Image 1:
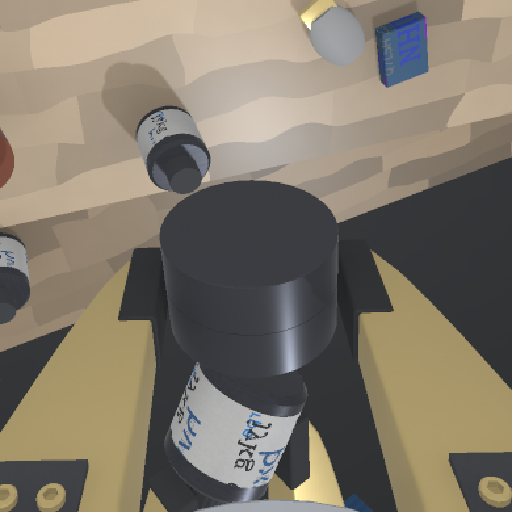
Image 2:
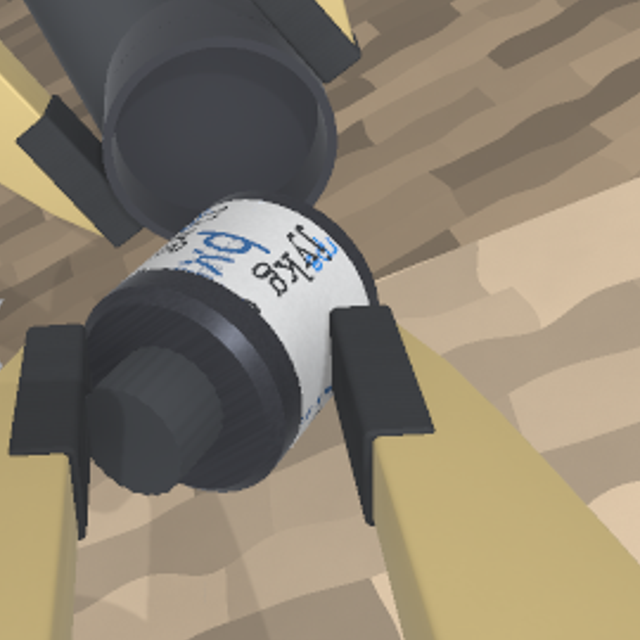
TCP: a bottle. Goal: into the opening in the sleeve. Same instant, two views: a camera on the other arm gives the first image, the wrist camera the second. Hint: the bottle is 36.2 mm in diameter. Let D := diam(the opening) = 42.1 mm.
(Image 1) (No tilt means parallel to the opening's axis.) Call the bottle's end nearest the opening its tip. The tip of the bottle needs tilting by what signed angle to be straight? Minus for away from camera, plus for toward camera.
+22°
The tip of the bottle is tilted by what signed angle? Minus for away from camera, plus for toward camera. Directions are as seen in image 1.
-22°
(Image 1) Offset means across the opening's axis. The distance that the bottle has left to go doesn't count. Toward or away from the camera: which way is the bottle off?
Away from the camera
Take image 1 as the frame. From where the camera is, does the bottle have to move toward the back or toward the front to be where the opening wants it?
front
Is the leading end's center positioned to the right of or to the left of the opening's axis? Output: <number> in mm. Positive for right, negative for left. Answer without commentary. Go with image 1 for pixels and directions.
+0.6
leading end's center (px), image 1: (257, 364)
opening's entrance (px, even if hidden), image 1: (252, 312)
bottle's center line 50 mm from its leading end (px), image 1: (200, 497)
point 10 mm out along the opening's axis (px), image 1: (254, 338)
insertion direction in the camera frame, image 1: [-0.09, -0.88, -0.47]
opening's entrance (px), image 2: (219, 147)
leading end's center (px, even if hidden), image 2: (285, 280)
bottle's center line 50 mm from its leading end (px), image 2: (129, 441)
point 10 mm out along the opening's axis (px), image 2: (222, 169)
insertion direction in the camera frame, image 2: [0.05, -0.41, 0.91]
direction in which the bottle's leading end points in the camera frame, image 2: [0.58, -0.38, 0.72]
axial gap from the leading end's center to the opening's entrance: 35.0 mm
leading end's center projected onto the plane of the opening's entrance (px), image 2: (265, 190)
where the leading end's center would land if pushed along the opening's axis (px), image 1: (252, 280)
